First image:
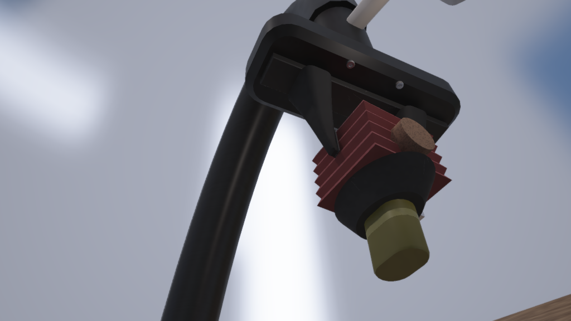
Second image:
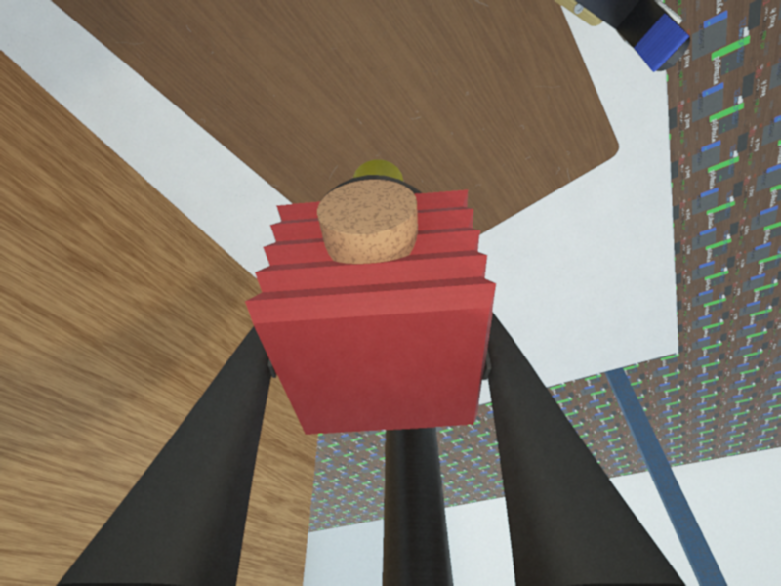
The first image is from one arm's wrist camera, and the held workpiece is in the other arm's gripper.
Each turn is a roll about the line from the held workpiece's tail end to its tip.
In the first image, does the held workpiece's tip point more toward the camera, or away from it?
toward
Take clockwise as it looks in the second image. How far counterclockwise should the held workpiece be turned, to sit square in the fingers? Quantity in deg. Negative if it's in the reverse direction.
-6
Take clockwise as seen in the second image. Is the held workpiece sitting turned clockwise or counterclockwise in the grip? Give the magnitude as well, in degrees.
counterclockwise, 6°
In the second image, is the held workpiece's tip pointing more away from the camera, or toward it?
away
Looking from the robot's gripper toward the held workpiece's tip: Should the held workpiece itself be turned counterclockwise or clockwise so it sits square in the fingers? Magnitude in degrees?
clockwise, 6°
